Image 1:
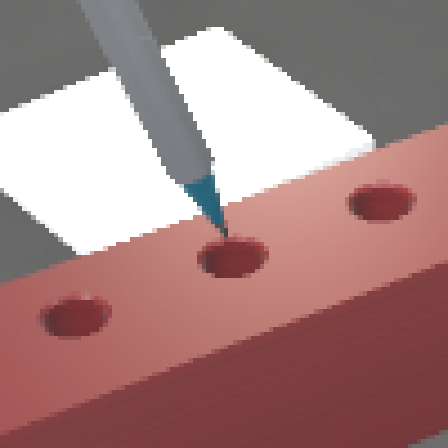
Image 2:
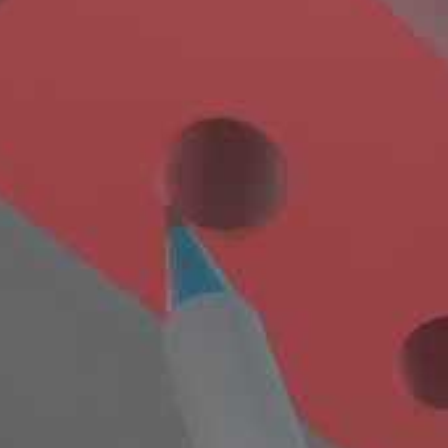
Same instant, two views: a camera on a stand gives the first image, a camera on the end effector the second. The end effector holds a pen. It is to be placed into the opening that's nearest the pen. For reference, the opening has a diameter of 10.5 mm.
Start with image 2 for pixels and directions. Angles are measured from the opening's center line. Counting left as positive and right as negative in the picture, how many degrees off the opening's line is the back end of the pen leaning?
-14°
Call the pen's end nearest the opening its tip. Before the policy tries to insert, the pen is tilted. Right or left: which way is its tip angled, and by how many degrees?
Left, 14 degrees
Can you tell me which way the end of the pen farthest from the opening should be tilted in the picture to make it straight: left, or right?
Left
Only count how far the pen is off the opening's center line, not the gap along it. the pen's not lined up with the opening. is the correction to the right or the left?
to the right
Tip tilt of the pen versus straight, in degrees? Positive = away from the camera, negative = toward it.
-9°
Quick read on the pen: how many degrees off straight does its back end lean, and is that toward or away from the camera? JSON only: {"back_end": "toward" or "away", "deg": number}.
{"back_end": "away", "deg": 9}
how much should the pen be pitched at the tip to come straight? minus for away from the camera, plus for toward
-9°
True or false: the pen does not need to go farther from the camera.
True
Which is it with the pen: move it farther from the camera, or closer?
Move it closer to the camera, 3.3 mm.
